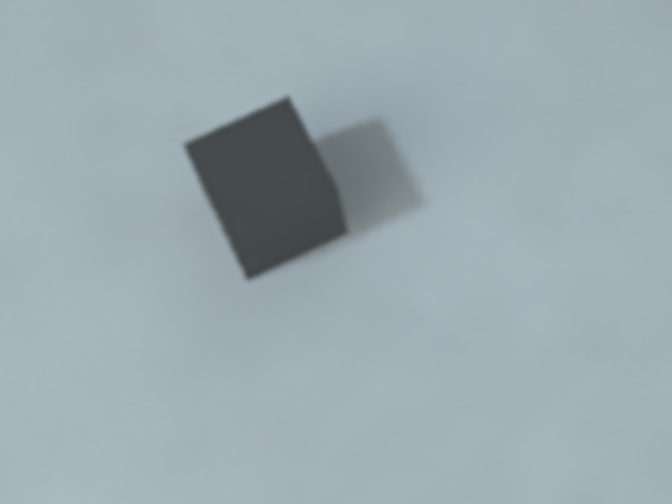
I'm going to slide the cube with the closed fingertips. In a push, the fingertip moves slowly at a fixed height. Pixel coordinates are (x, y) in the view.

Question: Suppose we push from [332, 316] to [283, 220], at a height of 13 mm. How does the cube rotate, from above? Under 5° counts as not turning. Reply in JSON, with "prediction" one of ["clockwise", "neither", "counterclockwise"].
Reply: {"prediction": "neither"}
